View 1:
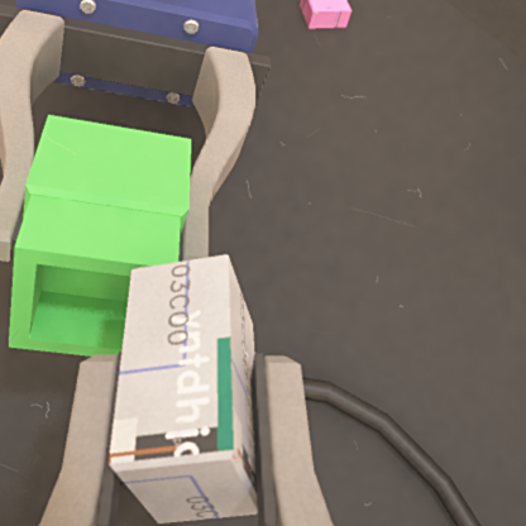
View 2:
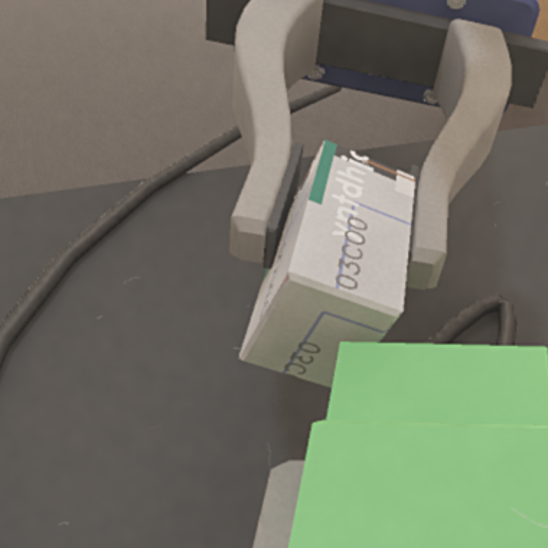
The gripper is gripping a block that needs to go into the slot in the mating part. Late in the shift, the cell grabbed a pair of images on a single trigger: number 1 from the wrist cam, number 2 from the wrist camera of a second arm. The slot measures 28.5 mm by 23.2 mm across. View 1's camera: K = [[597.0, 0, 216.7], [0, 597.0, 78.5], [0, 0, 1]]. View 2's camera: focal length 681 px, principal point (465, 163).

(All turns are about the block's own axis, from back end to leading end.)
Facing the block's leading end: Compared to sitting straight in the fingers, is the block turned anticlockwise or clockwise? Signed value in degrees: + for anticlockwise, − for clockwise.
-15
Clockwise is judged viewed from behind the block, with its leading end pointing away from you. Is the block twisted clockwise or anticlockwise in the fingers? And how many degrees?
Anticlockwise, 15 degrees
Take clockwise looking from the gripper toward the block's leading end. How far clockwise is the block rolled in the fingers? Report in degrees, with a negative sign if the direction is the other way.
-15
